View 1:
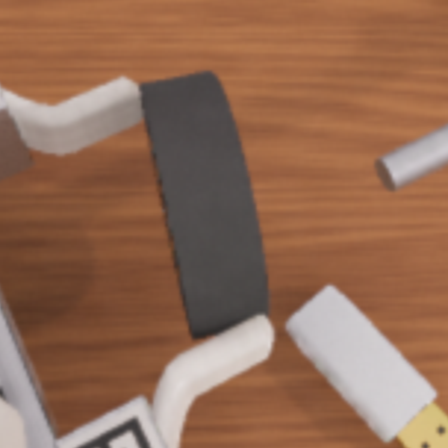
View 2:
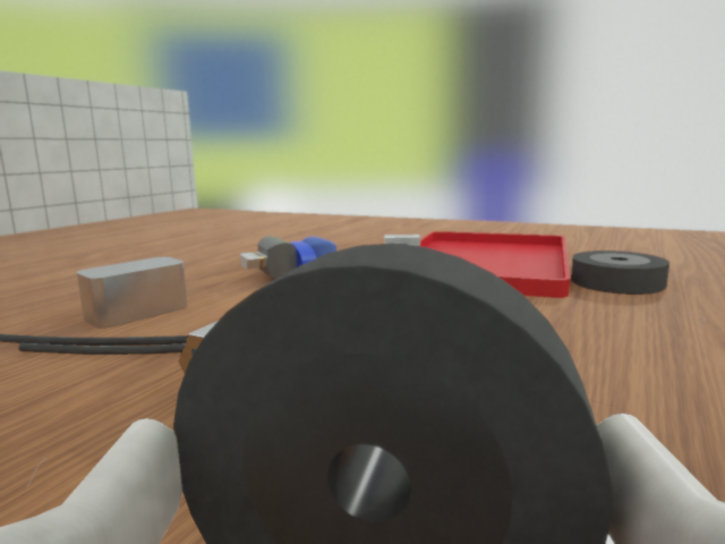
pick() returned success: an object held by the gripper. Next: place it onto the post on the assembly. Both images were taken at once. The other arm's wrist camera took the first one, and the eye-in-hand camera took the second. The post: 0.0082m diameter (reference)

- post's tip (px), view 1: [384, 175]
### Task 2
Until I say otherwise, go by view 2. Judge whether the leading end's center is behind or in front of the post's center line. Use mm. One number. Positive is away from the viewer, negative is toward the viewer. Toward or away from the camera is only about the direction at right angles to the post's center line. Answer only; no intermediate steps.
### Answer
-4.7
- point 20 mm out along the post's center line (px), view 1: [305, 214]
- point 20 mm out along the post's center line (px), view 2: [445, 402]
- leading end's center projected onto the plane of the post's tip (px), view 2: [388, 344]
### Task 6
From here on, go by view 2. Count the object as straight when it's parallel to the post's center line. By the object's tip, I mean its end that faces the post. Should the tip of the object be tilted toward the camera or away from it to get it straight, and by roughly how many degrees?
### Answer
Toward the camera, 3°
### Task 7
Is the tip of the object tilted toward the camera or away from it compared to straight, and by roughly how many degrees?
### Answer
Away from the camera, 3°
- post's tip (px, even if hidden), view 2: [432, 357]
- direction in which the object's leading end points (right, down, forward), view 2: [0.26, -0.22, 0.94]
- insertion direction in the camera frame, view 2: [0.02, -0.23, 0.97]
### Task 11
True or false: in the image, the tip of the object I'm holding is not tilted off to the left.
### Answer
True
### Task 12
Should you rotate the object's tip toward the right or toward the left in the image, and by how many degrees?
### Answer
Toward the left, 14°
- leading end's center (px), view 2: [394, 420]
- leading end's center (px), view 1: [238, 196]
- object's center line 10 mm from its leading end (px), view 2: [379, 457]
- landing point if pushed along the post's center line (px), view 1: [364, 135]
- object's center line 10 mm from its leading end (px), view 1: [191, 206]
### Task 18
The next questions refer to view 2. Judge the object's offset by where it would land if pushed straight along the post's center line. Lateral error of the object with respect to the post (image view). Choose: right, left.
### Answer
Left
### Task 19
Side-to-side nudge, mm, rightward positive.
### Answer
8.6 mm
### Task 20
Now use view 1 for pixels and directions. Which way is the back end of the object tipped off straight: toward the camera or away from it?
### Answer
The back end is tipped away from the camera.
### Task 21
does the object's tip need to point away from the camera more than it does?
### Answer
yes
